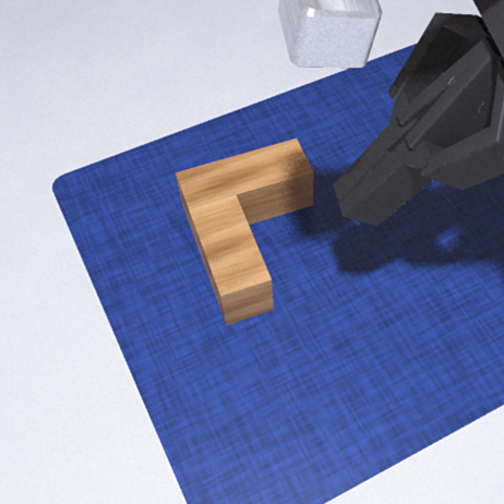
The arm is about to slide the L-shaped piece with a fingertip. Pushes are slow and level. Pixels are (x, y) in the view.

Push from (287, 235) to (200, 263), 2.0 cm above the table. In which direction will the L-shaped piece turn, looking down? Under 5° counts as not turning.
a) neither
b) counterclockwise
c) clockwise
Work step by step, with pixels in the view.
In the view, it goes mostly left.
The center of mass is at (239, 219).
The push's line passes below the center of mass.
Pushing left, below the center of mass, turns it clockwise.
Answer: c
